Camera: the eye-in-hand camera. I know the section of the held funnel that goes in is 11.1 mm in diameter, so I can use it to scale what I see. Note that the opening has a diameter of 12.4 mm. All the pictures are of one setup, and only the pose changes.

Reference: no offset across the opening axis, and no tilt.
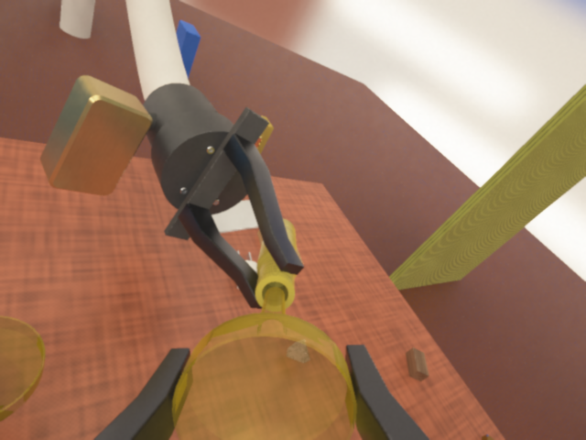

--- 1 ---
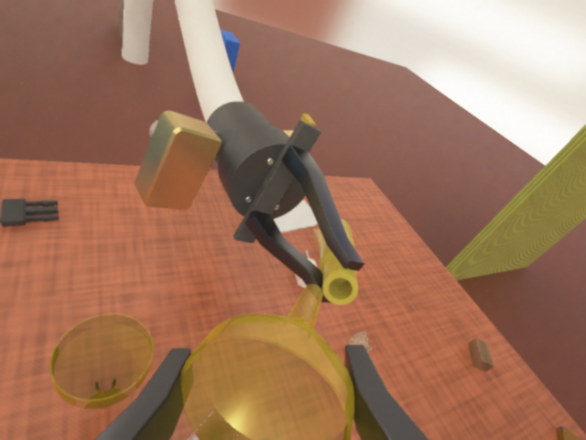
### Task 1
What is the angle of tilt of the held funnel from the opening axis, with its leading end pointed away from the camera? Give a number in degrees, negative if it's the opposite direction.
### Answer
-1
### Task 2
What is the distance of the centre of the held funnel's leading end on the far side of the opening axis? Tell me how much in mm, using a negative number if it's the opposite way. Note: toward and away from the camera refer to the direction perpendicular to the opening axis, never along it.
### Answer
-8.8
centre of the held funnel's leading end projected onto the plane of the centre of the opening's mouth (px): x=315, y=272
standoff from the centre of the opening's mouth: 22.6 mm
